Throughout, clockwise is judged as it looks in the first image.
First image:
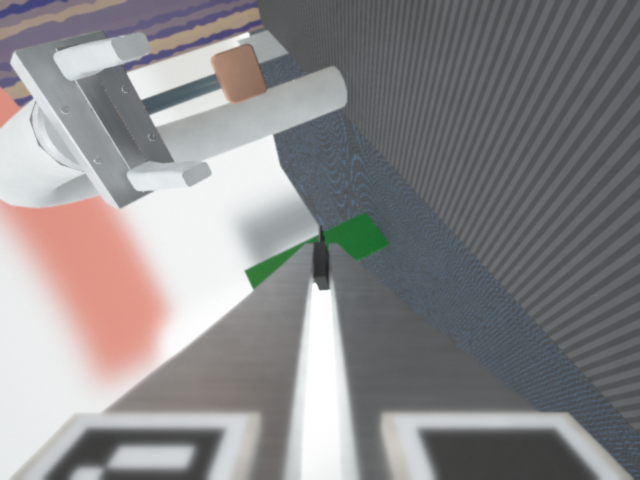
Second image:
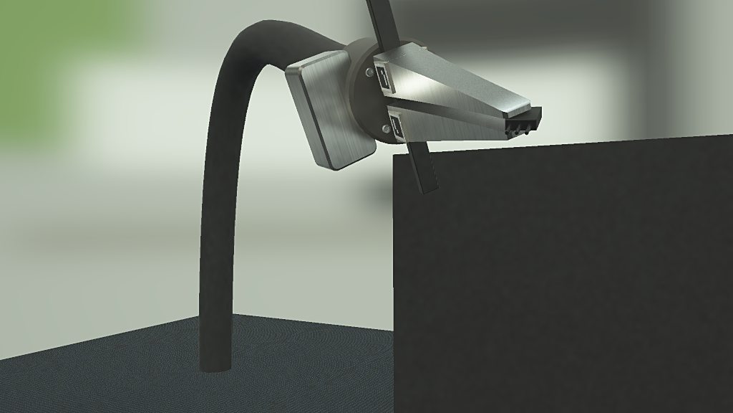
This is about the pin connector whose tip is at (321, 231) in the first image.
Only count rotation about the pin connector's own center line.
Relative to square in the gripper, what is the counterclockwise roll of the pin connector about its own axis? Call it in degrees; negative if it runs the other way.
+9.8
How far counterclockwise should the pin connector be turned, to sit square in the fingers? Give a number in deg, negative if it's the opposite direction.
-9.8
